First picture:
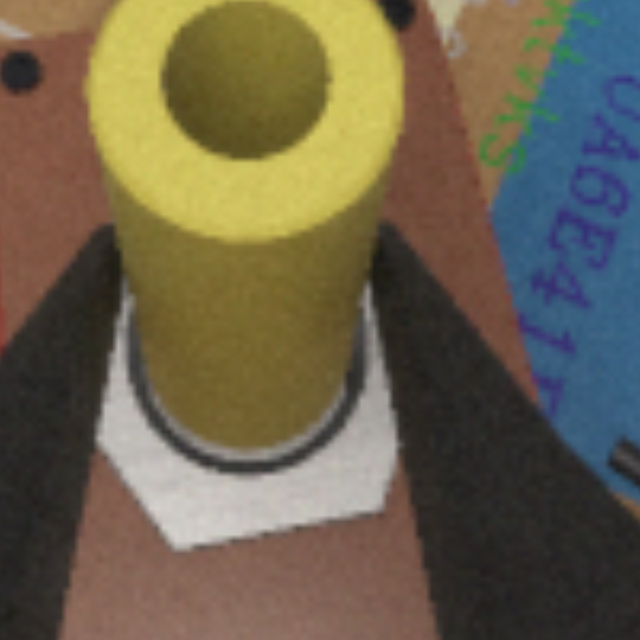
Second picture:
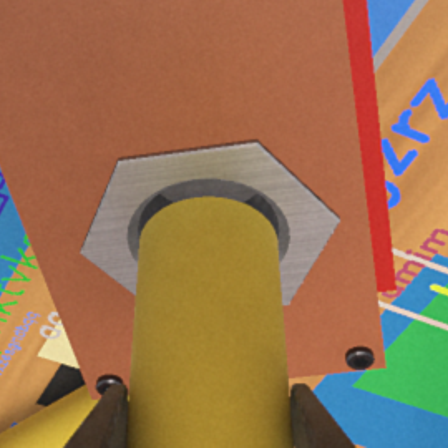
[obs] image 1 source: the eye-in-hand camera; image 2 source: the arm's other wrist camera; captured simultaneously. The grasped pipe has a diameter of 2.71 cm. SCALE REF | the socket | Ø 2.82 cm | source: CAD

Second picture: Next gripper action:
It's lined up and straight, so push it straight in.
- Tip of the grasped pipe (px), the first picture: [247, 337]
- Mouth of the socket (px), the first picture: [247, 341]
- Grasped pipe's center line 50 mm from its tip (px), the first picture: [246, 210]
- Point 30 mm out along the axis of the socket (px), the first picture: [246, 274]
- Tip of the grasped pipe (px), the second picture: [208, 247]
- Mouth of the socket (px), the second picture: [208, 238]
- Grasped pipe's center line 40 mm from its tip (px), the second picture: [209, 428]
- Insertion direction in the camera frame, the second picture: [0.00, -0.58, 0.81]
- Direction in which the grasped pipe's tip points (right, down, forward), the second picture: [0.00, -0.58, 0.81]
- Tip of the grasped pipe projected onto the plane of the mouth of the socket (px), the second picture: [208, 238]
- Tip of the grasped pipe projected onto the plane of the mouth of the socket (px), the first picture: [247, 341]
